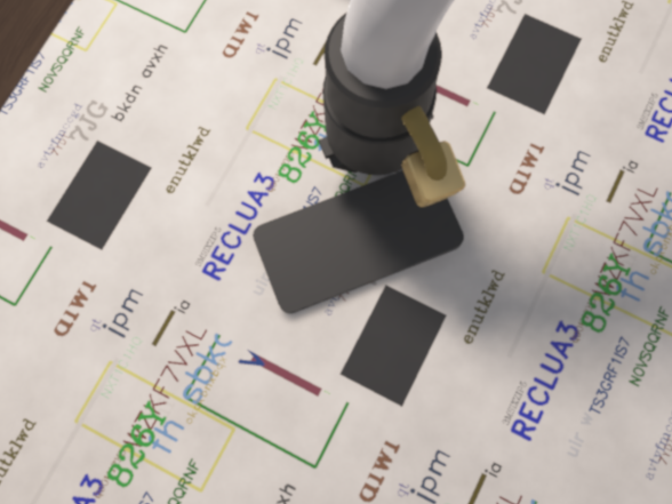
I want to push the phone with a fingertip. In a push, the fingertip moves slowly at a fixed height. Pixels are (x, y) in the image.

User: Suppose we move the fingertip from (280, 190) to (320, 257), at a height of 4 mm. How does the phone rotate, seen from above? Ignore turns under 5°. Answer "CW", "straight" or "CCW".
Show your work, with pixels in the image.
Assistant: In the image, it goes mostly down.
The center of mass is at (358, 237).
The push's line passes left of the center of mass.
Pushing down, left of the center of mass, turns it counterclockwise.
Answer: CCW
